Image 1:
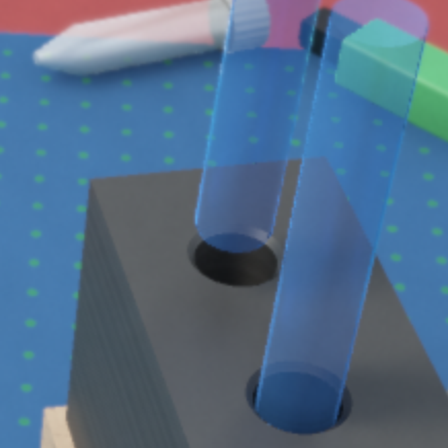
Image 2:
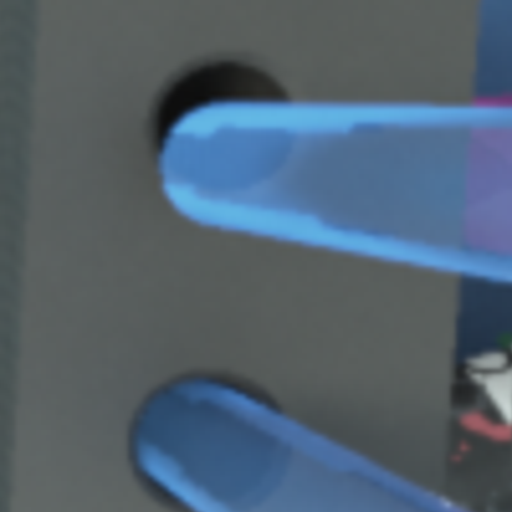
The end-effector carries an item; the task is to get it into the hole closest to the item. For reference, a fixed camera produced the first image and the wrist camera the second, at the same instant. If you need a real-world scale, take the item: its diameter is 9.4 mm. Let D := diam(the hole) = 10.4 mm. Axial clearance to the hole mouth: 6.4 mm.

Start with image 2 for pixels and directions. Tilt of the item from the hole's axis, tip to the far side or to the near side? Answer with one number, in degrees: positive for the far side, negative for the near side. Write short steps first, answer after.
Tip at [223, 164]
30 mm back along its center line: [387, 181]
If it were straight, that would be at [374, 191]
The difference has a component of 11.5 px to the far side
At about 17.6 px/mm, that's 11.5 / 17.6 = 0.7 mm
Its rear end leans asin(0.7 / 30) = 1° that way, so its tip points to the near side
Answer: -1
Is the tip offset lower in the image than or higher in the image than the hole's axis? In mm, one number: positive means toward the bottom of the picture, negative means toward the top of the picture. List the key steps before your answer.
Tip at [223, 164], hole at [229, 127]
Gap along the axis ≈ 6.4 mm
Pushed straight in, it lands at [198, 160]
Its miss has a component of 37.0 px toward the bottom of the picture
Scale that way ≈ 12.62 px/mm
Offset = 37.0 / 12.62 = 2.9 mm
Answer: +2.9
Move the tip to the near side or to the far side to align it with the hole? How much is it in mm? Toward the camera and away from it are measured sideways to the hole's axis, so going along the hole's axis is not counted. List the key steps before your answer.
Image 2: tip at [223, 164], hole at [229, 127]
Image 1: tip at [232, 230], hole at [236, 254]
Let g be the gap along the axis, d the offset away from image 2's camera, and s the offset downward in image 2
s ≈ 2.9 mm
In image 2 it looks 0.1 mm out along the axis: 0.28 g + 0.96 d - 0.03 s = 0.1
In image 1 it looks 2.8 mm out along the axis: 0.77 g + 0.16 d - 0.62 s = 2.8
Solving: g = 6.3 mm, d = -1.6 mm
Answer: 1.6 mm to the far side
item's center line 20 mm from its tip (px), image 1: [258, 94]
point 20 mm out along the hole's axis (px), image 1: [258, 125]
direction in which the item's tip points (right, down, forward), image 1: [-0.01, 0.74, 0.68]
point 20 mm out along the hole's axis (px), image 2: [319, 138]
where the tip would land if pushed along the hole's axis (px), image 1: [226, 270]
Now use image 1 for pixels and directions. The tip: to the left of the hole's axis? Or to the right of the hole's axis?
left
